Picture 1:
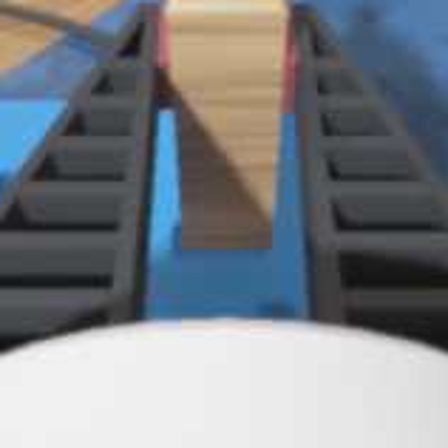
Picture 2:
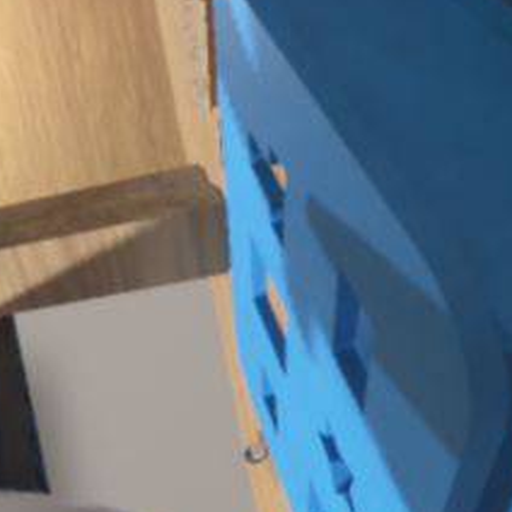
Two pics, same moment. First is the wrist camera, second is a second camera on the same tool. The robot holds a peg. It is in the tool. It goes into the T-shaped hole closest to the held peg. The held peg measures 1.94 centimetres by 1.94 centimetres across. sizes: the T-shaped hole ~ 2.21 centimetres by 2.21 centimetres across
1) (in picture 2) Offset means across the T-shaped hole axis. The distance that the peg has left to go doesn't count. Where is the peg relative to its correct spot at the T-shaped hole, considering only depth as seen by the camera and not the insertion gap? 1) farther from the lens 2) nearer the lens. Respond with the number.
2

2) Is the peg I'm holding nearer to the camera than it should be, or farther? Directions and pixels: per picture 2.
It's nearer than it should be.

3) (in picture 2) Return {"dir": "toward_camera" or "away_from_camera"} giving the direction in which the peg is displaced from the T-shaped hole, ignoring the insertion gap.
{"dir": "toward_camera"}

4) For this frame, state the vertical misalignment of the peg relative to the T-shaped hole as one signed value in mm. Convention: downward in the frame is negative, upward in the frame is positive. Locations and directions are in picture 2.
-3.5 mm

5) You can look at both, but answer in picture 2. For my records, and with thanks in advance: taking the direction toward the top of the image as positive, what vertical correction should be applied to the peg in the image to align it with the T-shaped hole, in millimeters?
+3.5 mm

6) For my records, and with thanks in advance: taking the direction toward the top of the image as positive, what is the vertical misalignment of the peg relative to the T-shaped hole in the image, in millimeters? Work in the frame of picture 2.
-3.5 mm
